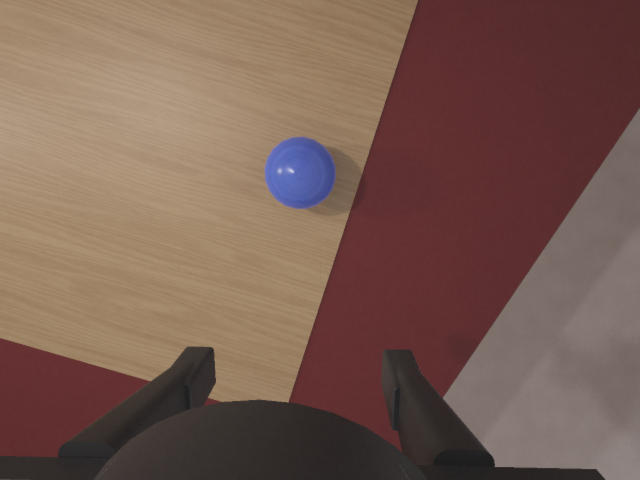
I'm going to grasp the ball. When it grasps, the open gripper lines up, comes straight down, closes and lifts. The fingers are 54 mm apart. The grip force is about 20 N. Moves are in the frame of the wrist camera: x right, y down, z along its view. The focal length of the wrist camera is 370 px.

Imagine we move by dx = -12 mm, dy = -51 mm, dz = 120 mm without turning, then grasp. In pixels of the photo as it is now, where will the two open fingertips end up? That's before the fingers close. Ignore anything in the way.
(248, 224) and (331, 224)

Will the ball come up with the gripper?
No

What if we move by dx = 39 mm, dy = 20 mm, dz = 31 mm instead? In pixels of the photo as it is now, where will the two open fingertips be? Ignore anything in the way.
(331, 388) and (464, 390)
